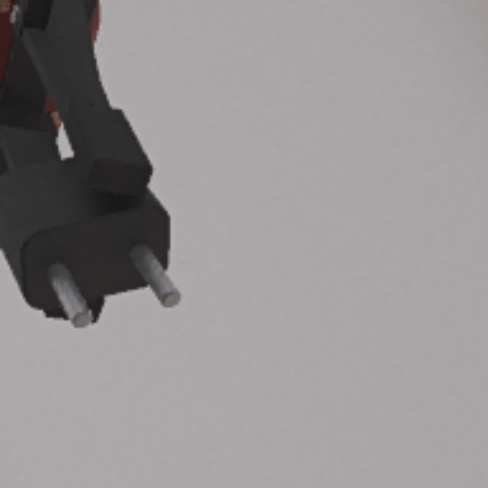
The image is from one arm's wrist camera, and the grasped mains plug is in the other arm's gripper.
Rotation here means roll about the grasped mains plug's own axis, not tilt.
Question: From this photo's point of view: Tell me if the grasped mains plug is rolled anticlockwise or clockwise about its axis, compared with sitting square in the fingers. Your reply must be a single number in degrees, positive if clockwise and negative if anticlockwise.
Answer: -19

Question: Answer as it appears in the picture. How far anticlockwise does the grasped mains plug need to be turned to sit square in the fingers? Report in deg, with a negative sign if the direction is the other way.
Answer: -19

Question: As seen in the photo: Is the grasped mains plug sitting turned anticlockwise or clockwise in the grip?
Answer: anticlockwise

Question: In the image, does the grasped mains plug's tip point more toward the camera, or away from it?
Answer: toward

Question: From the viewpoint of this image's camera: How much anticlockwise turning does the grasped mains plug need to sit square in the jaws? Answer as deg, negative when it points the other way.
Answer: -19
